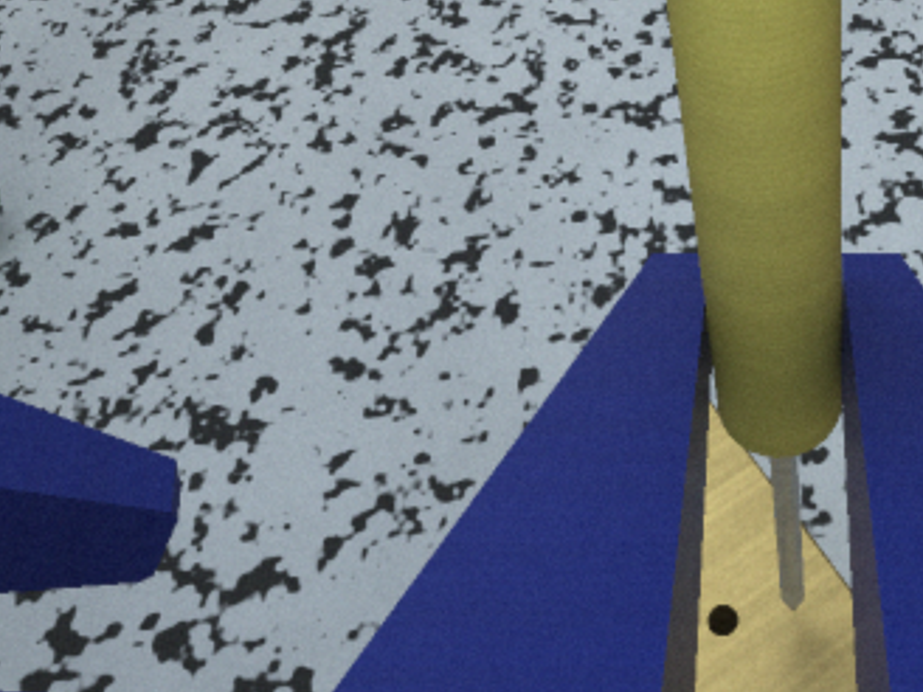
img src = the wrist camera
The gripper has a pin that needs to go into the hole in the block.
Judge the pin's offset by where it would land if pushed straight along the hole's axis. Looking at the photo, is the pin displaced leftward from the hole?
No
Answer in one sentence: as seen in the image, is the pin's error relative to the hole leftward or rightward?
Its error is rightward.
